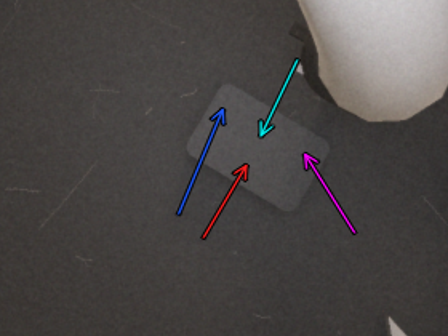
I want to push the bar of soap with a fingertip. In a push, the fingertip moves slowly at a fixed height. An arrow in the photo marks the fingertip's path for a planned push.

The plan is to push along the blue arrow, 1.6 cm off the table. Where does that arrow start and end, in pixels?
From [178, 213] to [222, 109]

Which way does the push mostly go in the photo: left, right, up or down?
up

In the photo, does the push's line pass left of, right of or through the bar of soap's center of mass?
Left of it

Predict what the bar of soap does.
It slides, and turns clockwise by about 40° (seen from above).
